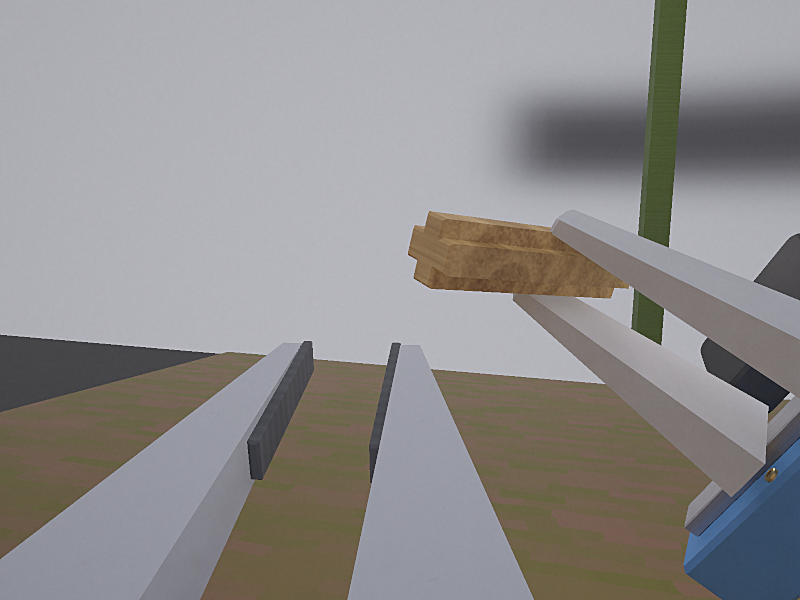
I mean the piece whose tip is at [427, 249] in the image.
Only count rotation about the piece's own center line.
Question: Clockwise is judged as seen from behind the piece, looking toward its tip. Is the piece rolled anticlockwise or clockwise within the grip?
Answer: clockwise

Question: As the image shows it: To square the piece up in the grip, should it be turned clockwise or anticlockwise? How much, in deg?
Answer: clockwise, 19°

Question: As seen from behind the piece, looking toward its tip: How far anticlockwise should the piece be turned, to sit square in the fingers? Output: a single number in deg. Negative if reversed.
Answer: 19

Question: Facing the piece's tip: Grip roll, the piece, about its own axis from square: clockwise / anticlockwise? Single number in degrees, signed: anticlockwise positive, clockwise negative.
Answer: 19
